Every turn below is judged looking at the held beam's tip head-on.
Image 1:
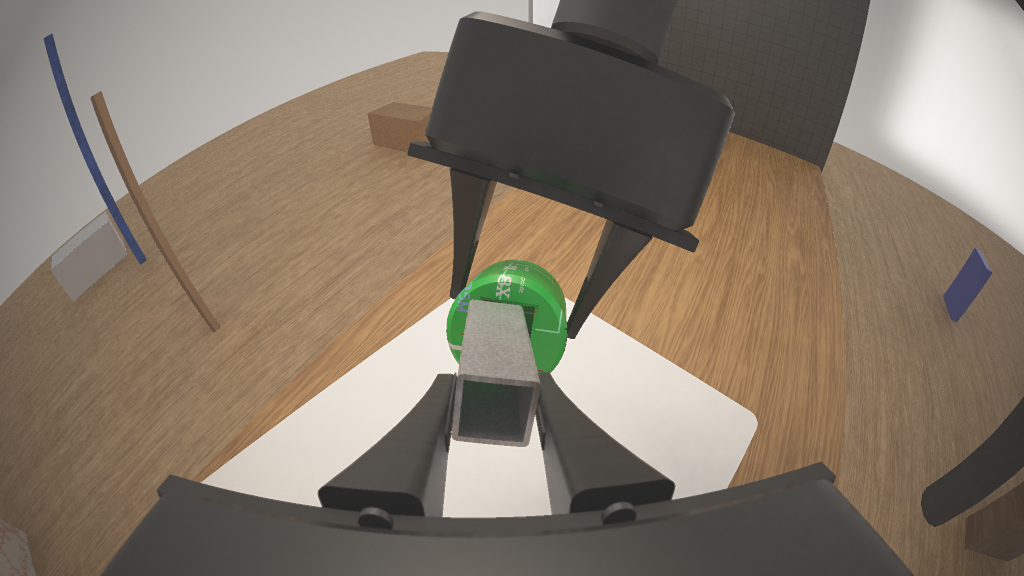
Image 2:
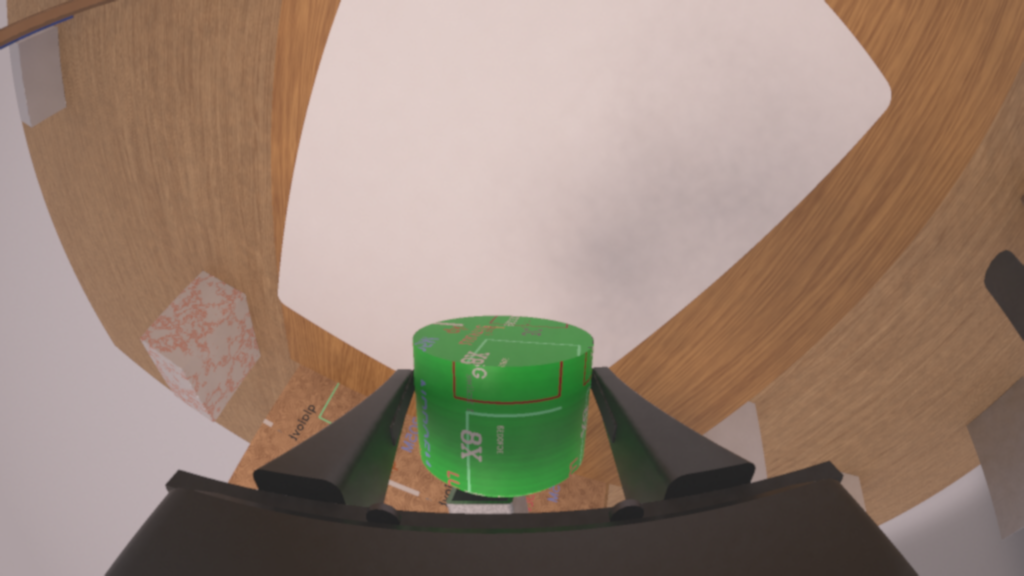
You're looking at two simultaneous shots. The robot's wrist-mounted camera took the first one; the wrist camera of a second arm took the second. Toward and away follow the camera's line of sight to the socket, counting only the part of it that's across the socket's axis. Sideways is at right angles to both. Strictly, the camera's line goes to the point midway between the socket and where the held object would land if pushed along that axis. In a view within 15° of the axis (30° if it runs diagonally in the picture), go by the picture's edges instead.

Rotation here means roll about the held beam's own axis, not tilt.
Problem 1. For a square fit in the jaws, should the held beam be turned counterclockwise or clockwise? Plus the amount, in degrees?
clockwise, 8°
